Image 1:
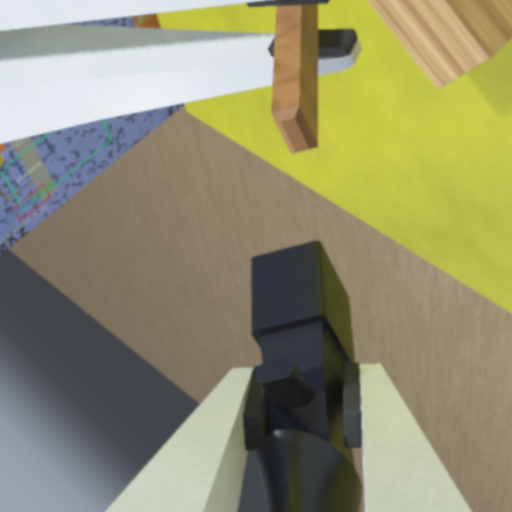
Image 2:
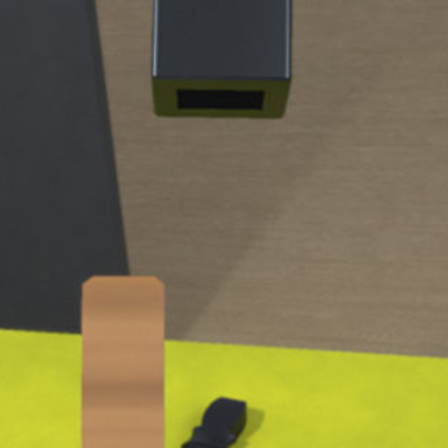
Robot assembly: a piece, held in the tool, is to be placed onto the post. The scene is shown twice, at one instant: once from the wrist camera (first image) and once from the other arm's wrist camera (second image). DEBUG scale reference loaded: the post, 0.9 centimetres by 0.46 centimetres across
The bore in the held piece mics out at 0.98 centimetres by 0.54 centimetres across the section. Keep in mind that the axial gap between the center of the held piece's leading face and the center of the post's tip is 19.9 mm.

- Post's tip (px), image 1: [294, 135]
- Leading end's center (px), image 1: [301, 277]
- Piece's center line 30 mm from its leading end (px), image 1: [310, 454]
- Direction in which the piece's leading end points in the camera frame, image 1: [-0.06, -0.76, 0.65]
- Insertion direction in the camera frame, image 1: [-0.01, -0.76, 0.65]
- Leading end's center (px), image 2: [220, 99]
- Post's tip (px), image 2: [124, 278]
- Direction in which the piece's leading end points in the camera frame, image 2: [-0.02, 0.99, -0.15]
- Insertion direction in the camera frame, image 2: [0.00, 0.99, -0.10]
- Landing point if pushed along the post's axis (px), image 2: [220, 273]
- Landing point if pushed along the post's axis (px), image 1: [303, 185]
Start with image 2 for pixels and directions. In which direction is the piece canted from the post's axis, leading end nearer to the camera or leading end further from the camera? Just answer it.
Nearer
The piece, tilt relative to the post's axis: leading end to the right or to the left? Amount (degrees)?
Left, 1°
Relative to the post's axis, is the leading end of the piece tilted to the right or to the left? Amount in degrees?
Left, 1°
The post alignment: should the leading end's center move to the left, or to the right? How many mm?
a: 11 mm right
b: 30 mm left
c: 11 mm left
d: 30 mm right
c
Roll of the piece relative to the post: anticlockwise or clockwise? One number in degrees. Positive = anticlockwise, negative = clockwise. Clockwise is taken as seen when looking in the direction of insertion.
0
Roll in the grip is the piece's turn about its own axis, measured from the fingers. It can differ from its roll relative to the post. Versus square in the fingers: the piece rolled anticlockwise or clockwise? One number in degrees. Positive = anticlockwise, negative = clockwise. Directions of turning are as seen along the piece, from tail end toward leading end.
16
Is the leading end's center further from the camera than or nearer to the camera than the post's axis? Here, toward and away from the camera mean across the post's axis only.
Nearer
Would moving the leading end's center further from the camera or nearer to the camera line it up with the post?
Further
